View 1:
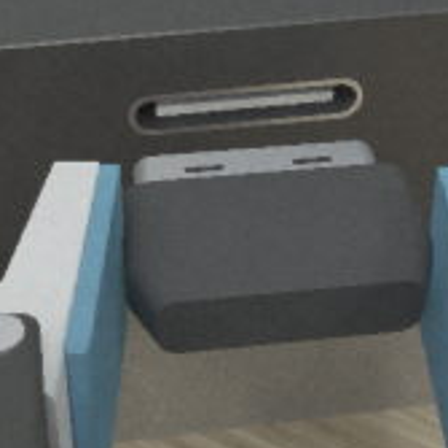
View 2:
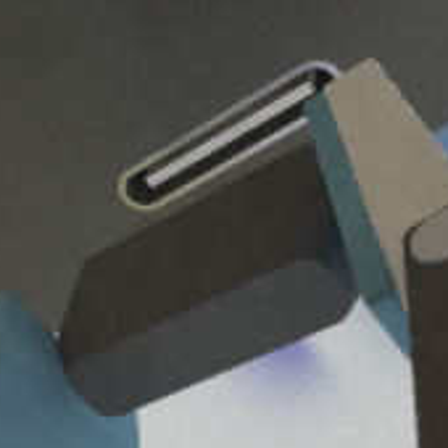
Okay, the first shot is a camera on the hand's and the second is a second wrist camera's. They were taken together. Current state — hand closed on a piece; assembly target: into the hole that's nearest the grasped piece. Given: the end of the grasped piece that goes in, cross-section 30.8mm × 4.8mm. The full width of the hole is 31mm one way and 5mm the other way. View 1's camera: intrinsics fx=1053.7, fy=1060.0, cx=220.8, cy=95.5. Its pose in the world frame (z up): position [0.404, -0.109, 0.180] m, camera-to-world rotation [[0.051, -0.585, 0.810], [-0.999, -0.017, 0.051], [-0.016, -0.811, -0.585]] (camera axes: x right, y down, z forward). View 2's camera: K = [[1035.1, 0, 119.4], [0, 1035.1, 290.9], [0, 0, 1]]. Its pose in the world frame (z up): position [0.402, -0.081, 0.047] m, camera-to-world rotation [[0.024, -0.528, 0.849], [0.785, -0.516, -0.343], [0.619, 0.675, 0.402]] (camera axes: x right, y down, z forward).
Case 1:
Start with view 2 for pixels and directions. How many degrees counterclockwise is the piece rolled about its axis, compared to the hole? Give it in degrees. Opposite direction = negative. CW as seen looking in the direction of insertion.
-2
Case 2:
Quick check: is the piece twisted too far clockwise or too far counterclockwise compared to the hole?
clockwise
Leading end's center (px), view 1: (253, 162)
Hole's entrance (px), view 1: (246, 107)
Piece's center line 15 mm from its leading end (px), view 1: (273, 243)
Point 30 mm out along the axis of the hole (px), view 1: (285, 260)
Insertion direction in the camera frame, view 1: [-0.13, -0.58, 0.81]
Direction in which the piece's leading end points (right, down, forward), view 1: [-0.13, -0.58, 0.80]
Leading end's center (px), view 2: (226, 194)
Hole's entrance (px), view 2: (225, 140)
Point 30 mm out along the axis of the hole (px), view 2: (199, 288)
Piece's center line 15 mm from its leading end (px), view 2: (212, 272)
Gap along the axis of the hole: 13 mm
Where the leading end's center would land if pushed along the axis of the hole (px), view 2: (234, 139)
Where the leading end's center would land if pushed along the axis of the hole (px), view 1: (239, 104)
